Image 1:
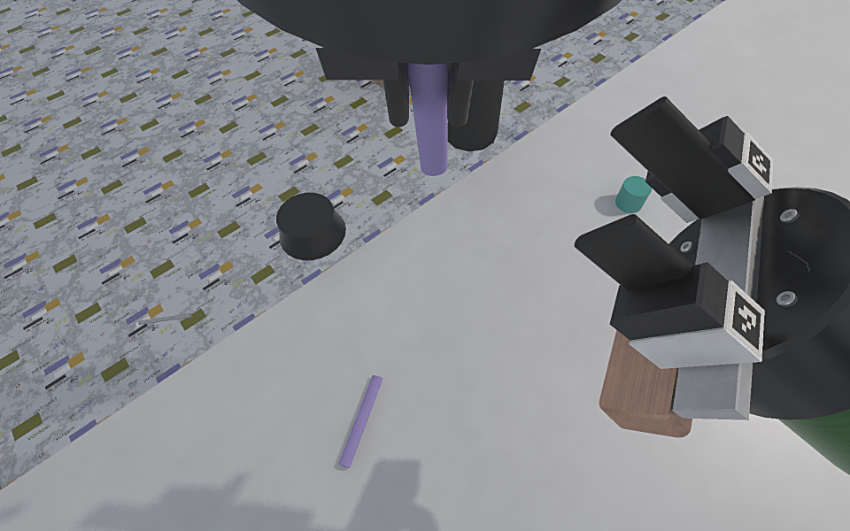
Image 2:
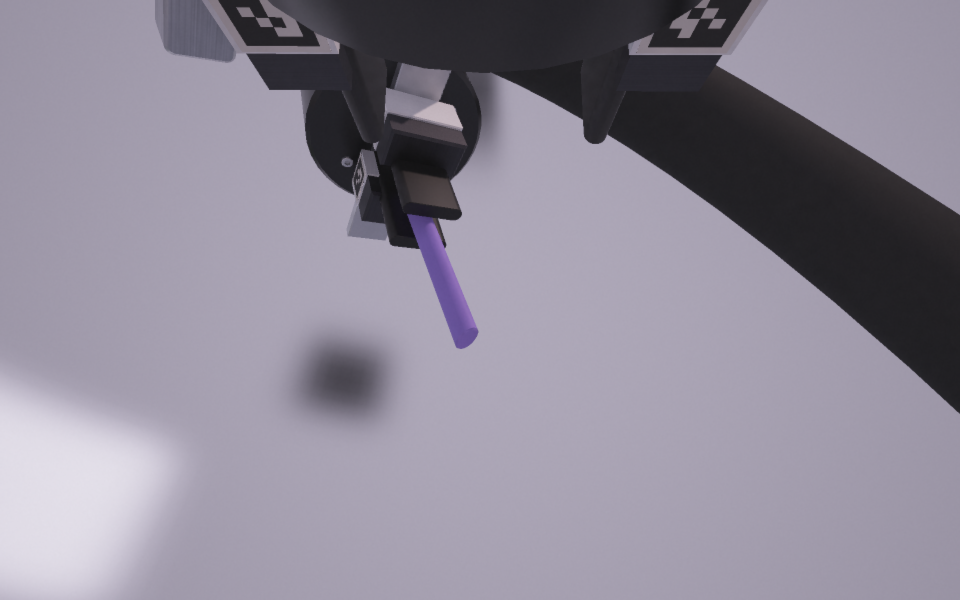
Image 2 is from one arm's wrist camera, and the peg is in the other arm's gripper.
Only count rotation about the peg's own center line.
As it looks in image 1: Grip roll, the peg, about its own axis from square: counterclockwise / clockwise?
Counterclockwise
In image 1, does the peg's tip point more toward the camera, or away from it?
Away
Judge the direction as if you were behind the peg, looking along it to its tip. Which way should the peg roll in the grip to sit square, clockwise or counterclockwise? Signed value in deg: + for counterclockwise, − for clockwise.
-4
